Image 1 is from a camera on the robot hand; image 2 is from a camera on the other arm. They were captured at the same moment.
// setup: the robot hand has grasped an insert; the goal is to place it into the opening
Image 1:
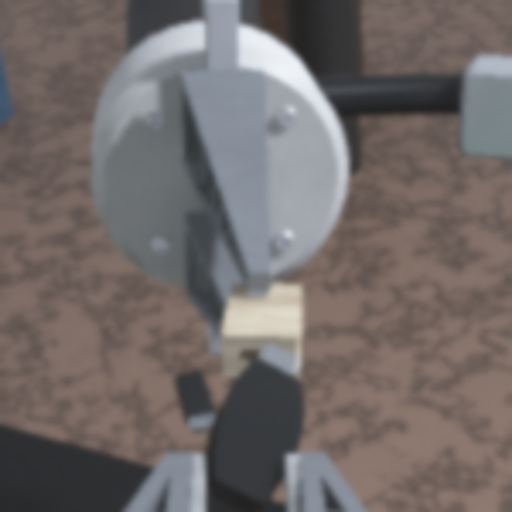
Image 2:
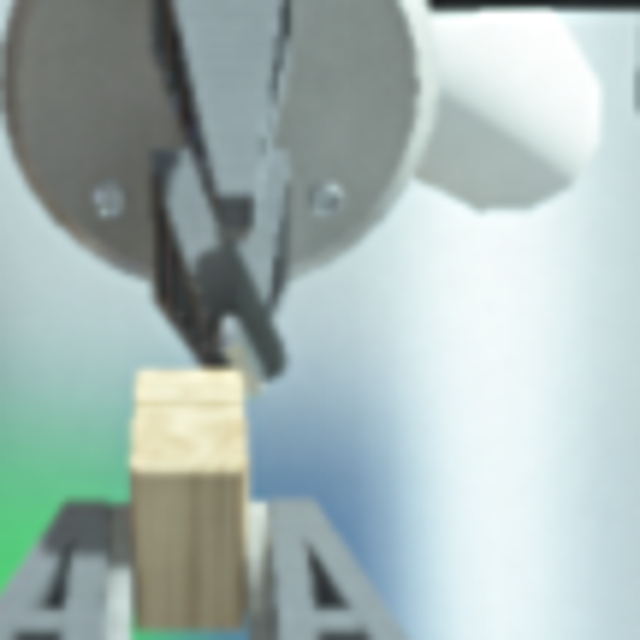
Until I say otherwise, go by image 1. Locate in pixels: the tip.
(280, 353)
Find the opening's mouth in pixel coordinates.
(260, 356)
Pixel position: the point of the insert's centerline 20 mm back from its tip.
(263, 407)
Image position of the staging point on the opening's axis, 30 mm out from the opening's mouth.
(249, 440)
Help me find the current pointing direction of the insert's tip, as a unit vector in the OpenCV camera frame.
[0.14, -0.39, 0.91]
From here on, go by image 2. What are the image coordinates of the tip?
(243, 369)
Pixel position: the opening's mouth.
(189, 443)
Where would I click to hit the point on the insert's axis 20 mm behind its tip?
(240, 324)
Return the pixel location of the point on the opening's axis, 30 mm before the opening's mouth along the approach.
(189, 341)
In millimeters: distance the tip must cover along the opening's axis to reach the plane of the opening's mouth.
8.8 mm
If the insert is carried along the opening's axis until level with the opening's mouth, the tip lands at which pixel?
(246, 400)
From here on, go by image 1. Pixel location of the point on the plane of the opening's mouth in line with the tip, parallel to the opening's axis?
(282, 332)
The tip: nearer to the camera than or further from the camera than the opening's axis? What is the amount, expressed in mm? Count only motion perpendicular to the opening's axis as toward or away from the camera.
5.3 mm nearer
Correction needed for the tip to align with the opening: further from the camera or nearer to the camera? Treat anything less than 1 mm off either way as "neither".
further
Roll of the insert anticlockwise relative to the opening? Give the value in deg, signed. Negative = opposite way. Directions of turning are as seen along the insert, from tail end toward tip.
-26
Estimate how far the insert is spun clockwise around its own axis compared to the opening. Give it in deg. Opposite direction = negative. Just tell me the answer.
26
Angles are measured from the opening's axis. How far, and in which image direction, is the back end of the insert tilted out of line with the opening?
5° to the left
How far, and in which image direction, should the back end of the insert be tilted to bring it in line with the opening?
5° to the right
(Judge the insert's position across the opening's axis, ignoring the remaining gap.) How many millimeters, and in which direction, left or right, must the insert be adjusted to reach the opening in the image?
3.4 mm, left
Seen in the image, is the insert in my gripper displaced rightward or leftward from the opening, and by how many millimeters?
Rightward, 3.4 mm
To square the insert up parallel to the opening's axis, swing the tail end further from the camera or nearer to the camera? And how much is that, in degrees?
0°
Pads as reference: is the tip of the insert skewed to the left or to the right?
right
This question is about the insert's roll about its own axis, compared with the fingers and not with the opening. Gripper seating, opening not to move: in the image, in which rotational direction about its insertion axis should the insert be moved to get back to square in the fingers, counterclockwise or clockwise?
Counterclockwise
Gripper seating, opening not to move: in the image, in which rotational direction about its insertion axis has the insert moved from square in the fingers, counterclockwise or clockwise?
Clockwise
